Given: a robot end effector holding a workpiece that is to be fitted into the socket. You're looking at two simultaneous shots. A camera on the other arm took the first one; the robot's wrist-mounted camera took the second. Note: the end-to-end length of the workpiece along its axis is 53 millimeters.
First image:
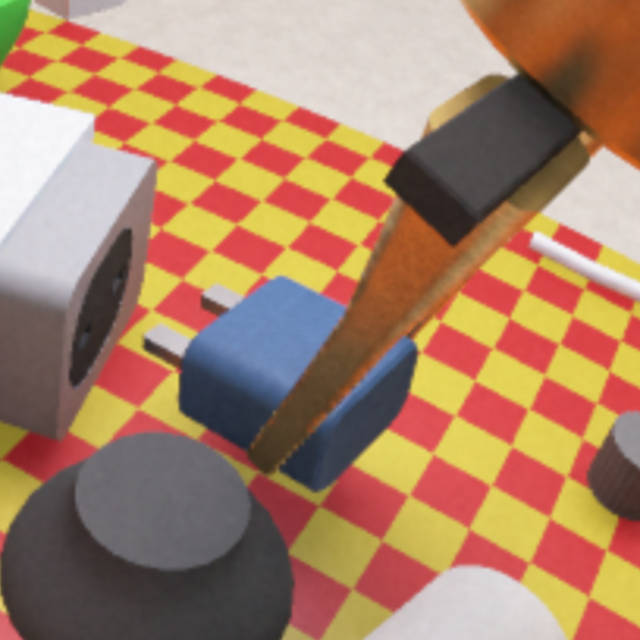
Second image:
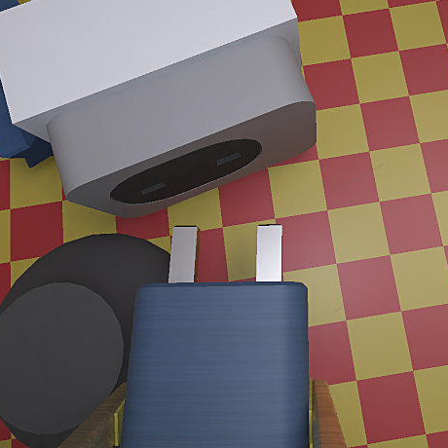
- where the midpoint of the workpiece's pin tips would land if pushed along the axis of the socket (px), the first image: (109, 293)
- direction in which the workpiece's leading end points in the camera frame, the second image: [-0.01, -0.94, 0.35]
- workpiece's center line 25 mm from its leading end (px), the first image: (266, 360)
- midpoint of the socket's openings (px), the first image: (102, 306)
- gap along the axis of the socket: 17 mm

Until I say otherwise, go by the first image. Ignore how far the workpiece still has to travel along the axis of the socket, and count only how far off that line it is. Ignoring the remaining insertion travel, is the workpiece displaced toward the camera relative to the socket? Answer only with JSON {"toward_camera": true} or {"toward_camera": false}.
{"toward_camera": false}
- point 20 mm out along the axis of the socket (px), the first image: (183, 331)

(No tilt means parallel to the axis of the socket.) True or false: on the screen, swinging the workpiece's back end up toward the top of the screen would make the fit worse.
False

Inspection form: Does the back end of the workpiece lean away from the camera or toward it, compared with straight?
The back end leans 20° toward the camera.

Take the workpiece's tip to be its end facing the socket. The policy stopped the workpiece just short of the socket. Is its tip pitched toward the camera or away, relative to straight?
Its tip is pitched away from the camera.
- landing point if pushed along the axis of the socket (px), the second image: (207, 166)

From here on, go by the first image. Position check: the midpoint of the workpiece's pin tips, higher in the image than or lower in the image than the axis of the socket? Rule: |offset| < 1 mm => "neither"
higher

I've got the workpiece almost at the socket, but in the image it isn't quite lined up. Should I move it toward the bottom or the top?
bottom
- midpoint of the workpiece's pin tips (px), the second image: (228, 225)

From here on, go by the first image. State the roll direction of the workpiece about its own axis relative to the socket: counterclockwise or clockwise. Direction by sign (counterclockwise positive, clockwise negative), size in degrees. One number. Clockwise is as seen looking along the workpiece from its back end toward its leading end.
-2
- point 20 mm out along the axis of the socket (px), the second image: (214, 242)
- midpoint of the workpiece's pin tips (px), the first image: (179, 314)
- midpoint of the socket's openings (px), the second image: (190, 173)
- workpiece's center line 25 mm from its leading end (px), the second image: (224, 326)
